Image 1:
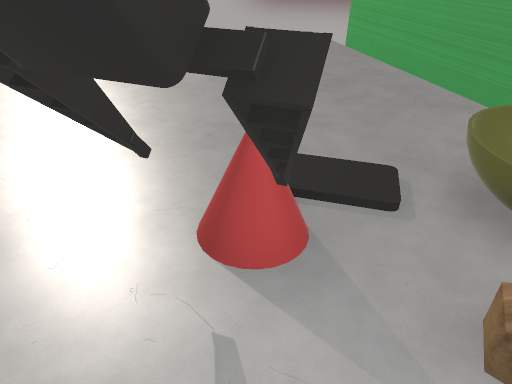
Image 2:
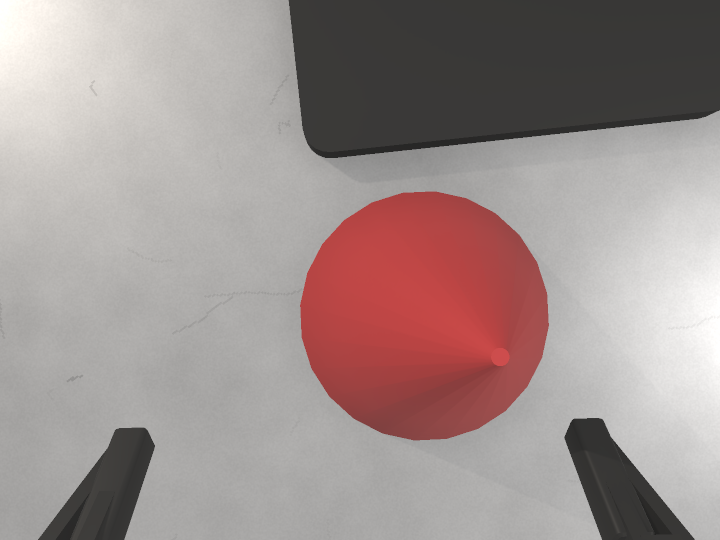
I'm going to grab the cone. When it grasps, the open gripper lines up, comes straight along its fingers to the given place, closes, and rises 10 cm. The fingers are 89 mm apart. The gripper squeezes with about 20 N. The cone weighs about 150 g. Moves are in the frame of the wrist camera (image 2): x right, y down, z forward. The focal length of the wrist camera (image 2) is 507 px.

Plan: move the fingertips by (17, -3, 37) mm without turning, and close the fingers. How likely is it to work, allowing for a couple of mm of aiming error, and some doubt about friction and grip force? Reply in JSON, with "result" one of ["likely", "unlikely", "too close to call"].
{"result": "unlikely"}

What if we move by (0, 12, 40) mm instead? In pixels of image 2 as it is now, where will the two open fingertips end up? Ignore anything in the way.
(208, 431) and (511, 425)
